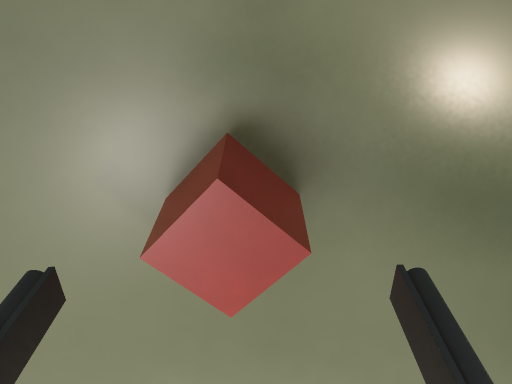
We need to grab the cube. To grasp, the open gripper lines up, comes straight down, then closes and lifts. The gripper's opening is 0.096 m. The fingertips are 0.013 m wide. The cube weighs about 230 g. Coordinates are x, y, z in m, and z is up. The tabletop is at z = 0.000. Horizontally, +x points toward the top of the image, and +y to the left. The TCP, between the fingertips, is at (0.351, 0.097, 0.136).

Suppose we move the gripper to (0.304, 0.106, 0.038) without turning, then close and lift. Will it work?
Yes

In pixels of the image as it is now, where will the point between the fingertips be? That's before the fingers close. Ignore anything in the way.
(226, 226)

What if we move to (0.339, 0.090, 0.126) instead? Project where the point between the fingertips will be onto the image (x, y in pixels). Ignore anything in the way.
(251, 286)

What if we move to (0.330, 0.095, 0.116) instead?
(237, 286)

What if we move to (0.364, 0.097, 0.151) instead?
(219, 280)

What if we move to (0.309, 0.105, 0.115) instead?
(213, 326)
